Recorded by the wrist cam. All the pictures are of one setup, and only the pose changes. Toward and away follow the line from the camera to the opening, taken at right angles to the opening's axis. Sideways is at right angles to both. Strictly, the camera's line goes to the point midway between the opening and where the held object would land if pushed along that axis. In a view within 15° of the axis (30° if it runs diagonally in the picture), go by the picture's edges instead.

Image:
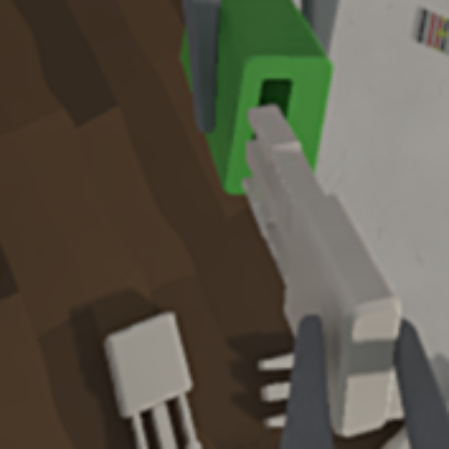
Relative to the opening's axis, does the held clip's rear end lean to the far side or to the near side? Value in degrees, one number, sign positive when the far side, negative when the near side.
+6

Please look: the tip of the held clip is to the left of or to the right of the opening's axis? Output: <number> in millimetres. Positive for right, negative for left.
-3.6

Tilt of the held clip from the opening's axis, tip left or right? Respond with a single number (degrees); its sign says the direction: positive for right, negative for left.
-3

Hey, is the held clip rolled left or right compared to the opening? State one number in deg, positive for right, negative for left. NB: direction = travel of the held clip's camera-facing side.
-7

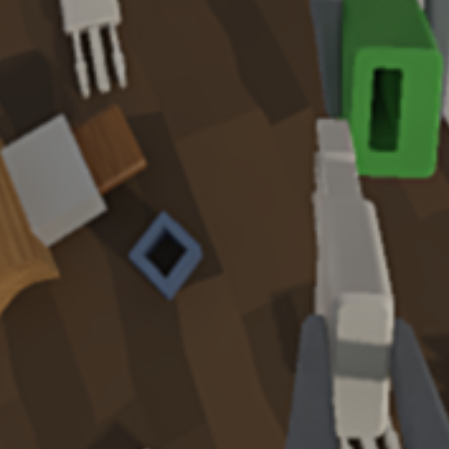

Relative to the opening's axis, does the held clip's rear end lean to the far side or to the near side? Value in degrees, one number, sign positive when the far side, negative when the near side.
0

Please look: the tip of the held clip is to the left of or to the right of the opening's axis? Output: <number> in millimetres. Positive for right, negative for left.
-13.3

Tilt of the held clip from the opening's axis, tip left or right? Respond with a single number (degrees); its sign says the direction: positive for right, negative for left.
0

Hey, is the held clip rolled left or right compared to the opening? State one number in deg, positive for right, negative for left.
0

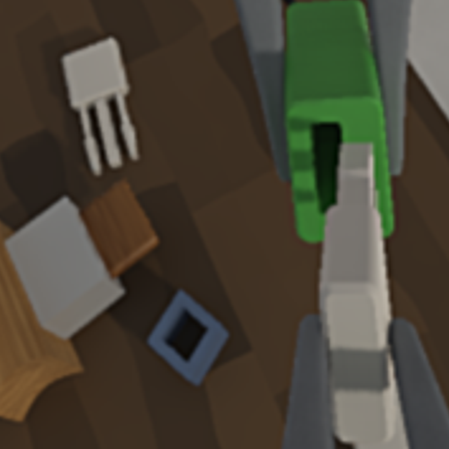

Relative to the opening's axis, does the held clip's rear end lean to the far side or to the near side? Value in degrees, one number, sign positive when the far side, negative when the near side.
-5

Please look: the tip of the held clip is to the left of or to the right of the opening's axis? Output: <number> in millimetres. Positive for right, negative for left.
+5.9

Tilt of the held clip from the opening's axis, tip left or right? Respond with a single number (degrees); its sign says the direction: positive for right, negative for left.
+4

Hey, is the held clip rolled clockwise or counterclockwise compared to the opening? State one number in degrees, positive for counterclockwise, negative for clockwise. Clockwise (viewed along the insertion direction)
0

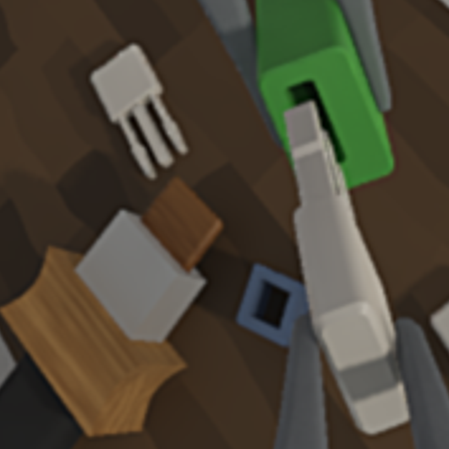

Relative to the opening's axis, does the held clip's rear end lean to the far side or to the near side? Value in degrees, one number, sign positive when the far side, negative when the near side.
+6

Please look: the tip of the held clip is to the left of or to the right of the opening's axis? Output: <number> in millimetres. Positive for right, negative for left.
-0.9

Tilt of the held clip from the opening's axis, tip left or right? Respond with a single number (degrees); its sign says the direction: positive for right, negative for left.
-4

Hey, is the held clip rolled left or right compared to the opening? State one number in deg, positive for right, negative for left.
+1

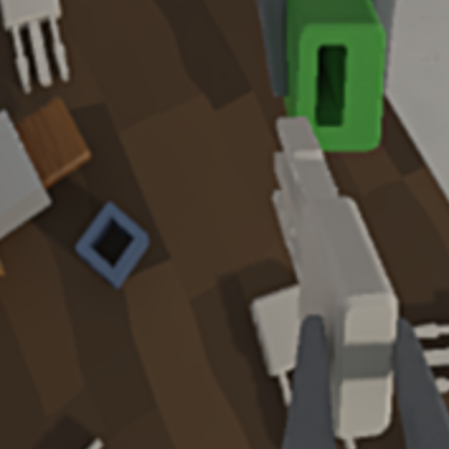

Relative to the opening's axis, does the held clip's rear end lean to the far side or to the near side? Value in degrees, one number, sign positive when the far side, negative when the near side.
+2

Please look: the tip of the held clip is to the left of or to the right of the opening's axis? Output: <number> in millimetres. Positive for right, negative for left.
-11.9

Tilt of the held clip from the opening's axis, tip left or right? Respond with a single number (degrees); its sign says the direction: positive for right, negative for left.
-6

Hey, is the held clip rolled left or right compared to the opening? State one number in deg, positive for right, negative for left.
0

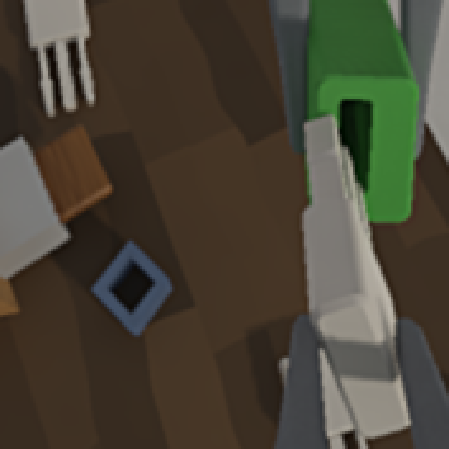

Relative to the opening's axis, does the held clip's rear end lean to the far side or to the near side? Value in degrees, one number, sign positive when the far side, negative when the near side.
+1

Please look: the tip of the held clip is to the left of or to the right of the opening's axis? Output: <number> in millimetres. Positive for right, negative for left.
-4.4

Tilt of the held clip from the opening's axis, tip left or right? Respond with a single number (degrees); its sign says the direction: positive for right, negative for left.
0

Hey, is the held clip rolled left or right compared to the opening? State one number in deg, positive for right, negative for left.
-22

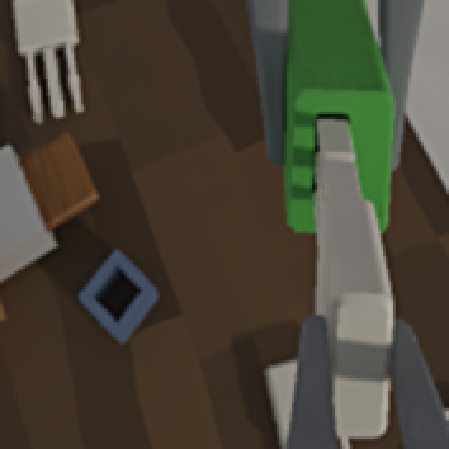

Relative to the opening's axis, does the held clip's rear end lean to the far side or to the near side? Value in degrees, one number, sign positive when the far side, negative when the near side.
0

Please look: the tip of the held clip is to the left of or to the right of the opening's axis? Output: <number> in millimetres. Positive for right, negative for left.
0.0

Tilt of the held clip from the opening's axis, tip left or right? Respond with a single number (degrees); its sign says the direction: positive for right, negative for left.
0

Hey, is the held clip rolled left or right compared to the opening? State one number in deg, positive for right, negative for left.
0
